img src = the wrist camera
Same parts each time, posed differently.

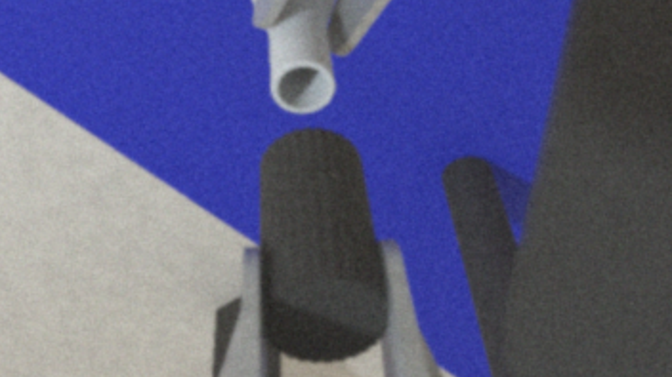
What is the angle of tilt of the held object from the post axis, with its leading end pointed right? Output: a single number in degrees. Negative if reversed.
0
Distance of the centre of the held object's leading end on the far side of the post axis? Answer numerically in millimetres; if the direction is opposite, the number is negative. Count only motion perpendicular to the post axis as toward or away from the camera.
0
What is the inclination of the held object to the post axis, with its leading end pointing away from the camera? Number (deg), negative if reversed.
0
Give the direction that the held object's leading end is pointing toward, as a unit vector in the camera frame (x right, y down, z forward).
[-0.04, -0.52, 0.86]

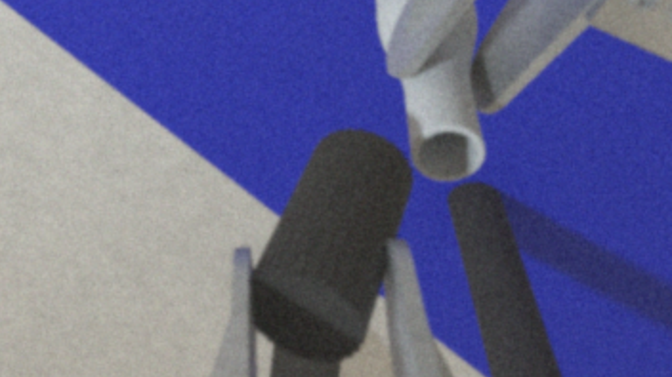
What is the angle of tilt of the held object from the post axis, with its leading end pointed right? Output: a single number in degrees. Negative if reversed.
15
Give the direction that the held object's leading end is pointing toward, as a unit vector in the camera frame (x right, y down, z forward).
[0.34, -0.50, 0.79]

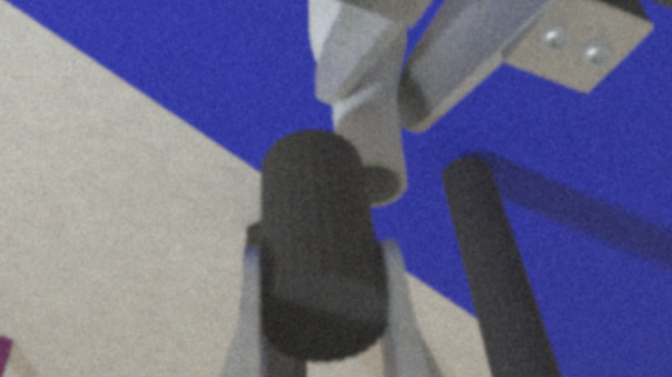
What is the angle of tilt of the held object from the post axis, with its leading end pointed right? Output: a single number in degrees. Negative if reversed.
-3
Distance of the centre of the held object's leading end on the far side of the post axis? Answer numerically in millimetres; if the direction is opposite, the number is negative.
-7
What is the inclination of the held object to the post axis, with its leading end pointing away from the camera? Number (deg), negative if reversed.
8
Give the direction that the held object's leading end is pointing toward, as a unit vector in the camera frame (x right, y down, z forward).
[-0.03, -0.50, 0.87]

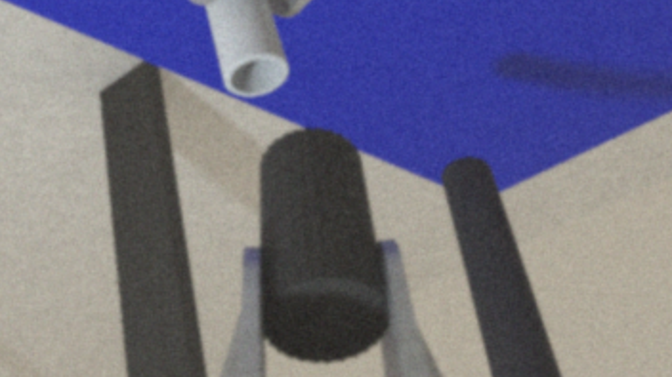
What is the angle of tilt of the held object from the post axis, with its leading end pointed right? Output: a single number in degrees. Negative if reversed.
8
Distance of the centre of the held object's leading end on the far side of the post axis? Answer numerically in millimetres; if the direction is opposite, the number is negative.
-2
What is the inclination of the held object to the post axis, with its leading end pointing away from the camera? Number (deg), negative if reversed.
20
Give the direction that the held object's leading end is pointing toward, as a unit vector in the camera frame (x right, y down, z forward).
[-0.04, -0.52, 0.86]

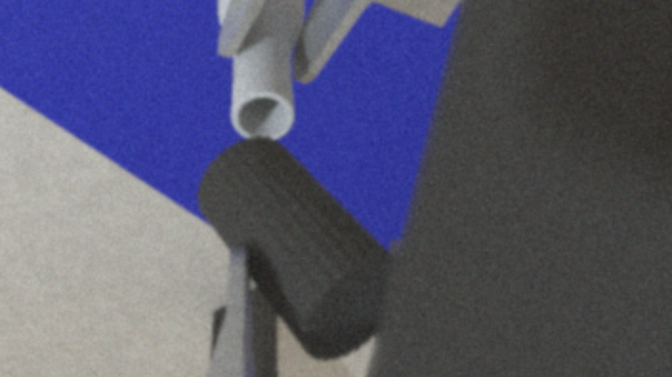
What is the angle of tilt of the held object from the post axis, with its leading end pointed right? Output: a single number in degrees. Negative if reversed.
-30
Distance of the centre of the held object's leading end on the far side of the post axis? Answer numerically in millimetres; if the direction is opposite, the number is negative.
-7
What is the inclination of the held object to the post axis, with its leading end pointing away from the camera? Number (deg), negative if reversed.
2
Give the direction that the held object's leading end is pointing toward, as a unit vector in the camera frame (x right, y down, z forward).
[-0.53, -0.43, 0.73]

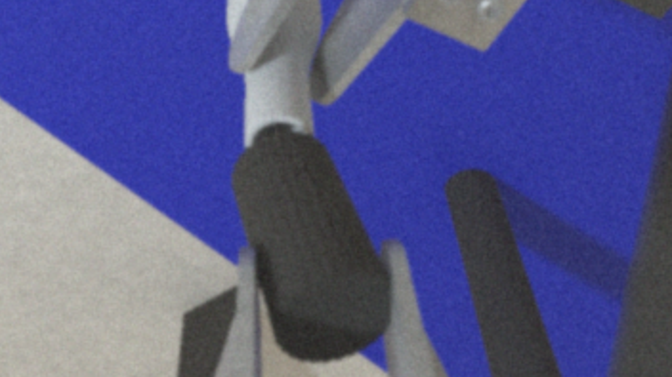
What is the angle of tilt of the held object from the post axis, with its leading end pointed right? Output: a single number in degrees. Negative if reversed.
-12
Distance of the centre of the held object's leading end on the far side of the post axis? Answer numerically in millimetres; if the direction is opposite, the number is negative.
0
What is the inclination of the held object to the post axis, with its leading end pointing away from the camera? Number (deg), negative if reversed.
1
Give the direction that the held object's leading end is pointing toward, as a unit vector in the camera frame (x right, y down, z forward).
[-0.24, -0.48, 0.84]
